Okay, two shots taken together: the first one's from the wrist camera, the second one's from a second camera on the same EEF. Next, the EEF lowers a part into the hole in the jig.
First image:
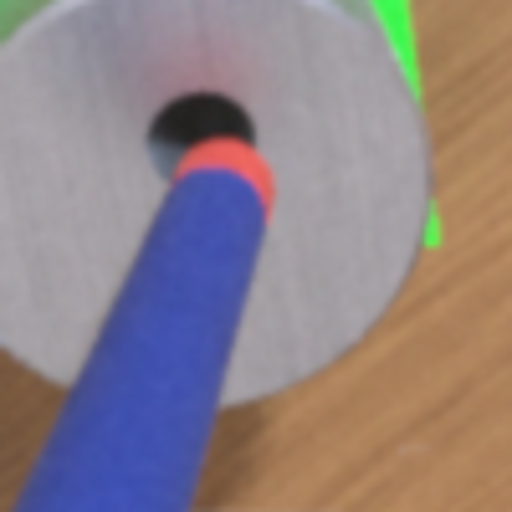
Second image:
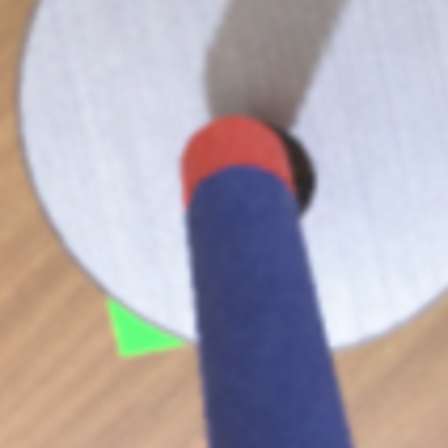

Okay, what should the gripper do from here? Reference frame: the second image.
Tilt the part's back end 11° left and 12° up in the image, pivoting on its leading end. Move the part 0.2 cm right and 0.3 cm down in the image. Then guide it straight in.
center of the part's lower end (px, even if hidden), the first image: (224,188)
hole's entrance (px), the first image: (201,141)
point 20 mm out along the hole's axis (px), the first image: (221,226)
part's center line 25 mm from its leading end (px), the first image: (202,246)
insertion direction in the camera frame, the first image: [-0.02, -0.39, 0.92]
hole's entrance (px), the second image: (260,179)
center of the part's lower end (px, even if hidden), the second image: (232,162)
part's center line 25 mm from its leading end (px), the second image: (250,268)
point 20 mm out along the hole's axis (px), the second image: (232,217)
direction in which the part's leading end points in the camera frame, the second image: [-0.20, -0.40, 0.89]
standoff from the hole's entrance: 0.6 cm
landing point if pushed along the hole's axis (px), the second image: (240,153)
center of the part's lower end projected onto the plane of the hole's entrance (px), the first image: (219,165)
